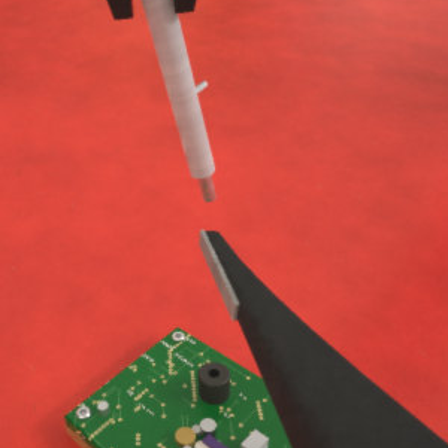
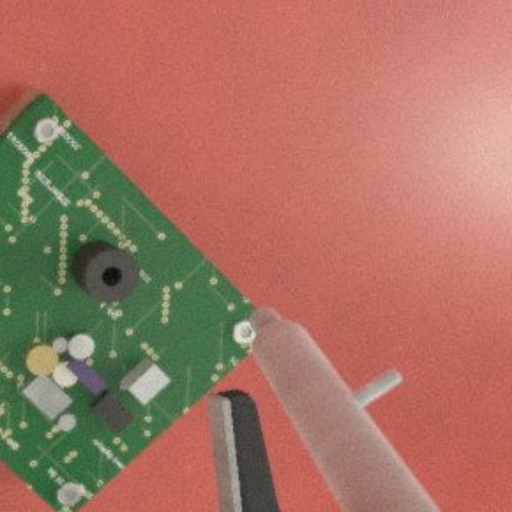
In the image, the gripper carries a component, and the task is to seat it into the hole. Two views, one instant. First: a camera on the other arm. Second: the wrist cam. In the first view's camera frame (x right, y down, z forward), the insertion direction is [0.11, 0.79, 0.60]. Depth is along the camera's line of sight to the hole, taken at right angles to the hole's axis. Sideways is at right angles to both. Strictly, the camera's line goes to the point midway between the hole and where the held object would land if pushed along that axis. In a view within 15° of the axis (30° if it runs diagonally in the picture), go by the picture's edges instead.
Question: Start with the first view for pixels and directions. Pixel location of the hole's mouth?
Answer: (213, 373)
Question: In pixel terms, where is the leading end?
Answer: (210, 198)
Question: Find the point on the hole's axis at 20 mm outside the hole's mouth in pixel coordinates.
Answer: (213, 334)
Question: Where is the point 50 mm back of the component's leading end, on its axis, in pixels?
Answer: (166, 33)
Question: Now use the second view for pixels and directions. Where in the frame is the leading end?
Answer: (263, 319)
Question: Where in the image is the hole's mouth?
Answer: (112, 276)
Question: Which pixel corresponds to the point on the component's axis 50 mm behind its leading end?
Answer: (381, 499)
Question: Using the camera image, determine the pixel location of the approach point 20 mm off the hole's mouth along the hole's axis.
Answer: (144, 297)
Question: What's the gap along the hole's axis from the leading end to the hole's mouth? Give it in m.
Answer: 0.0688 m
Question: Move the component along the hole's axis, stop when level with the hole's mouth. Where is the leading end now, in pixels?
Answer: (114, 239)
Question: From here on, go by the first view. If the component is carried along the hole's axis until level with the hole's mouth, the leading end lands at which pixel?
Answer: (212, 357)
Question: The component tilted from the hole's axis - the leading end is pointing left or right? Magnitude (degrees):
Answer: Right, 11°
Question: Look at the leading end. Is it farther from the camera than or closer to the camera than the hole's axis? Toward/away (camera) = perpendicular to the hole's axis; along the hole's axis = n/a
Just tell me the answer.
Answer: Farther
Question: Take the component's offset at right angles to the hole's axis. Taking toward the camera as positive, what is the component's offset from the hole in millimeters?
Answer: -7.8 mm
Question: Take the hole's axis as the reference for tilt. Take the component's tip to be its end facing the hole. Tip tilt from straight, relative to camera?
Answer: 7° away from the camera.
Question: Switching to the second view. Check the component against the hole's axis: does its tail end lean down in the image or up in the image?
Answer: Down
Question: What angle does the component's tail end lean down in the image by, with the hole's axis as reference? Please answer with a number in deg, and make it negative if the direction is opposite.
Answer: 11
